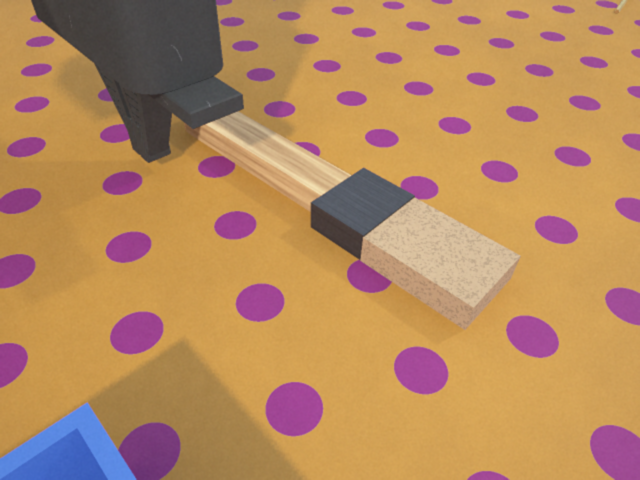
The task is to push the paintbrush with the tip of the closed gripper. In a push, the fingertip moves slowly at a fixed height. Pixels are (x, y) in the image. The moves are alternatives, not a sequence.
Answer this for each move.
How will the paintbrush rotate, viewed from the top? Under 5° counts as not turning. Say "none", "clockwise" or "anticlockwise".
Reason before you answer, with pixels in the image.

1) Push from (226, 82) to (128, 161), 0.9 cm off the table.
Center of mass: (332, 194)
Looking along the push, its line passes 8.6 cm right of the center of mass.
Pushing on the right turns it counterclockwise.
Answer: anticlockwise

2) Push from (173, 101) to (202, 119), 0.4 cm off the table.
Center of mass: (332, 194)
The line of the push goes through the center of mass.
That leaves almost no lever to turn it.
Answer: none
